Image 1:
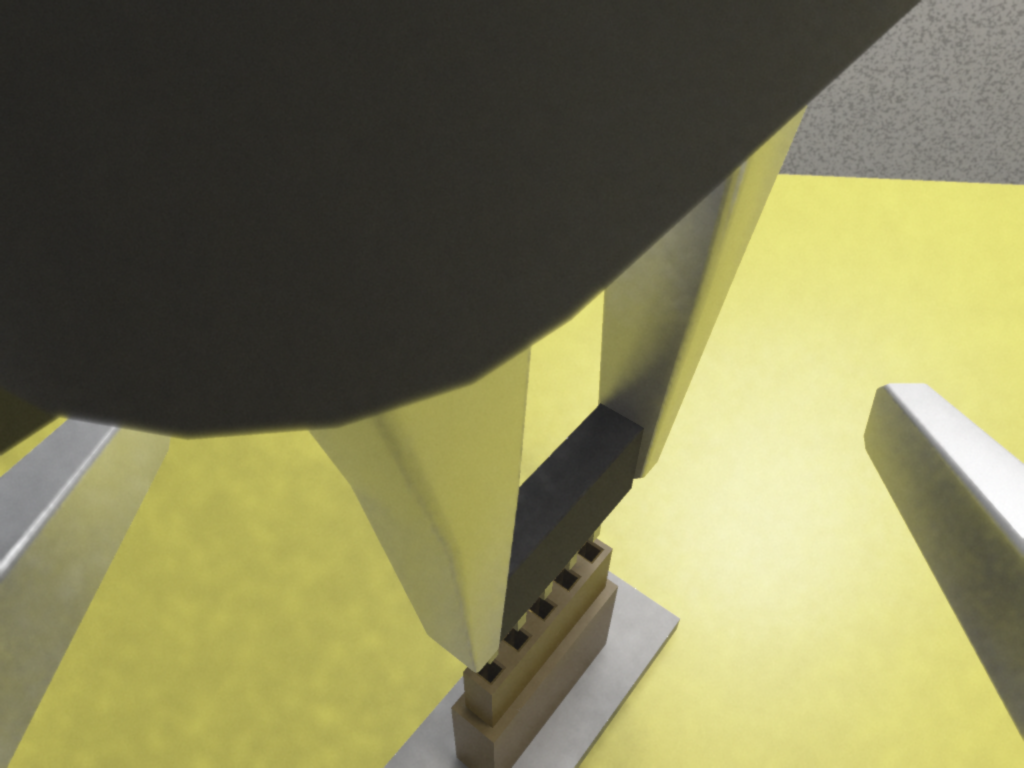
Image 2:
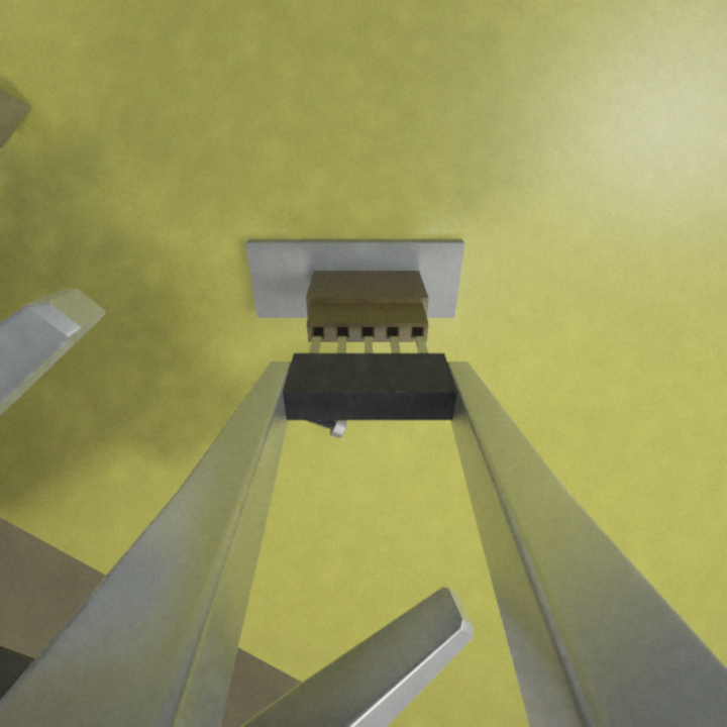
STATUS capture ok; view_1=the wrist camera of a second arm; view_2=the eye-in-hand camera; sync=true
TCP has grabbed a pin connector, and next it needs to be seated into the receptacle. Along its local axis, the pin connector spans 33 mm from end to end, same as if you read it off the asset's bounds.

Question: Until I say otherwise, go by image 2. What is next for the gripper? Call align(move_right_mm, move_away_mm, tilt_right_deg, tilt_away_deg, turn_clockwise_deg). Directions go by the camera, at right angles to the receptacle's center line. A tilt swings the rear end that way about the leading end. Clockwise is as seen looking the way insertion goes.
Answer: align(-0.2, 0.2, 0, 0, 0)
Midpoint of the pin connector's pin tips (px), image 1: (542, 592)
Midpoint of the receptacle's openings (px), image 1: (541, 606)
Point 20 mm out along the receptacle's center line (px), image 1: (546, 552)
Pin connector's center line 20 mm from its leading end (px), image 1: (547, 534)
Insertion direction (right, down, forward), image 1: [-0.01, 0.67, 0.74]
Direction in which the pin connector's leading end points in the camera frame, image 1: [-0.01, 0.67, 0.74]
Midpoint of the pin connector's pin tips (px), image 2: (368, 340)
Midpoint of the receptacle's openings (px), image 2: (367, 332)
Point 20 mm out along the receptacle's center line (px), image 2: (368, 366)
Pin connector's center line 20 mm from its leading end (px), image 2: (369, 376)
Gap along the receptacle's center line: 5.2 mm
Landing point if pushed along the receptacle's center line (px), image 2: (368, 332)
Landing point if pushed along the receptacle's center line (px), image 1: (541, 605)
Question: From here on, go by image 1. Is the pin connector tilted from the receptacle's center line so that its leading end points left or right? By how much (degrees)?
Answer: 0°
